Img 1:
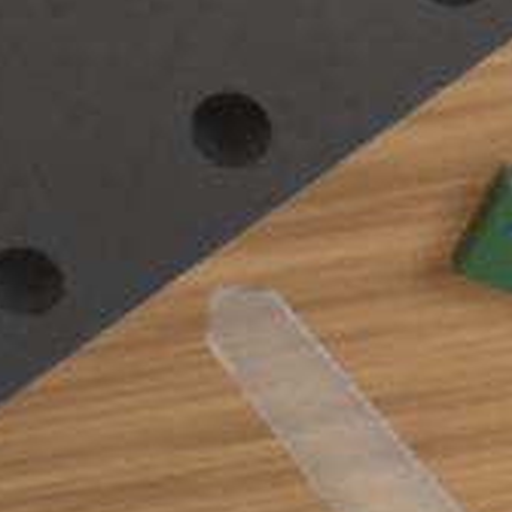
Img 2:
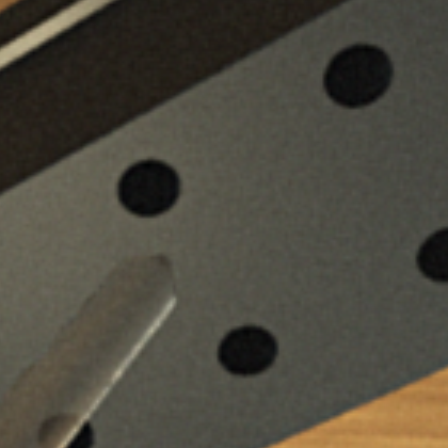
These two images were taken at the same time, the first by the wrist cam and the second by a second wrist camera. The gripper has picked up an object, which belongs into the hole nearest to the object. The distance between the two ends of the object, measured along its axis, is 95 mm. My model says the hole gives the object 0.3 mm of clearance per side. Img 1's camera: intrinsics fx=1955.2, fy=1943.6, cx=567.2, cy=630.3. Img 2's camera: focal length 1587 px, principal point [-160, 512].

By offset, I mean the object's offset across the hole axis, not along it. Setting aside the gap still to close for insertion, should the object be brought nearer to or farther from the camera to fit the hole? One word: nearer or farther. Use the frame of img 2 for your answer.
farther

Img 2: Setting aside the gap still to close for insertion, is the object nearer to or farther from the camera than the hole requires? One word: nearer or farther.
nearer

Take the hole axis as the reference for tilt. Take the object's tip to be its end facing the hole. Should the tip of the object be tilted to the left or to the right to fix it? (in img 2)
The tip should be tilted to the left.

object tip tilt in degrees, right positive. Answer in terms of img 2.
22

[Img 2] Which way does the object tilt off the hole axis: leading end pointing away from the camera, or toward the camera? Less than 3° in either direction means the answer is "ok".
away

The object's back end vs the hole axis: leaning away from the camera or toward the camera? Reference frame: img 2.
toward
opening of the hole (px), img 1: [231, 130]
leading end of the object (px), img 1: [220, 292]
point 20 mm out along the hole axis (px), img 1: [222, 201]
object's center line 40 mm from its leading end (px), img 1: [364, 471]
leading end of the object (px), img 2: [163, 262]
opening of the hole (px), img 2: [148, 188]
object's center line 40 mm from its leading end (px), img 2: [48, 403]
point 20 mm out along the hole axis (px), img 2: [154, 249]
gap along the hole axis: 0.0329 m
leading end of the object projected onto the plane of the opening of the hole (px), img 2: [152, 159]
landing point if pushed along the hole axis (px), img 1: [234, 167]
